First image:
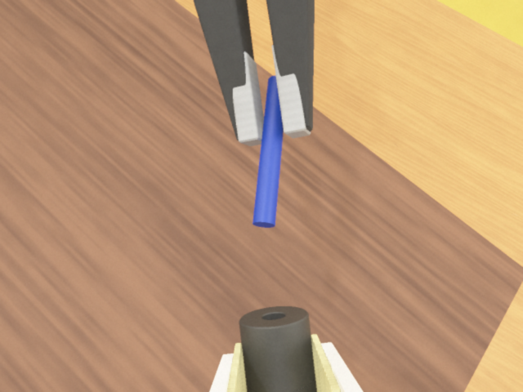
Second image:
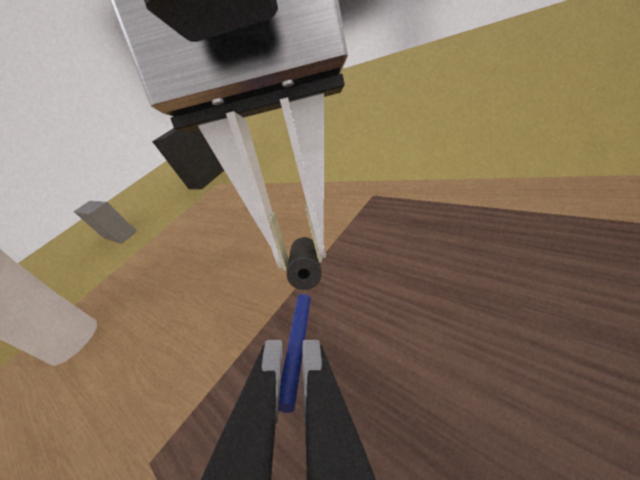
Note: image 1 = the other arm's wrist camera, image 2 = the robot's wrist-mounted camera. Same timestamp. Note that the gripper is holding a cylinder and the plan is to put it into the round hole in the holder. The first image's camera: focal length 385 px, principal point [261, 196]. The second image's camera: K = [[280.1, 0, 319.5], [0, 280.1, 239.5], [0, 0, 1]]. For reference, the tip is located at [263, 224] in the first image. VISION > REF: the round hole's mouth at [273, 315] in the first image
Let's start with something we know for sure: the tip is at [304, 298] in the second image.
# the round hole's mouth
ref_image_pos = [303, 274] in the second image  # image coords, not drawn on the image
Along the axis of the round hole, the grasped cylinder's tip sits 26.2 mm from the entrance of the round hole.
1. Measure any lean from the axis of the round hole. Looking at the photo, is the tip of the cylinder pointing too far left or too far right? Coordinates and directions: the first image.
It's pointing too far left.

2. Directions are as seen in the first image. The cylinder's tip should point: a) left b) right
b

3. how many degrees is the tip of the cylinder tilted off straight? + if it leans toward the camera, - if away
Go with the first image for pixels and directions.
+17.5°

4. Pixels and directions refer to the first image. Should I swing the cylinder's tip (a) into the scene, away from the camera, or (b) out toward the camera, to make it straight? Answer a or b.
a
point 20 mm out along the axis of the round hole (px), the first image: [265, 246]
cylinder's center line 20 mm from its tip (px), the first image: [269, 162]
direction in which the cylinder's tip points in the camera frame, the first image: [-0.10, 0.94, -0.31]
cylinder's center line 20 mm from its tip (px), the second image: [297, 334]
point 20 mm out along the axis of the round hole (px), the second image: [303, 290]
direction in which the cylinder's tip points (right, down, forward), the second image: [0.08, -0.58, 0.81]
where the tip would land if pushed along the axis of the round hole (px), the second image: [304, 276]
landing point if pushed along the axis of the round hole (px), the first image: [273, 314]

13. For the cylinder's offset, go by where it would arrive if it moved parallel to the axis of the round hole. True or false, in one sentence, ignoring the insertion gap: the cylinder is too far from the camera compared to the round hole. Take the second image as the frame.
True, it is too far from the camera.

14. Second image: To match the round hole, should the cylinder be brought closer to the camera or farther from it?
Closer
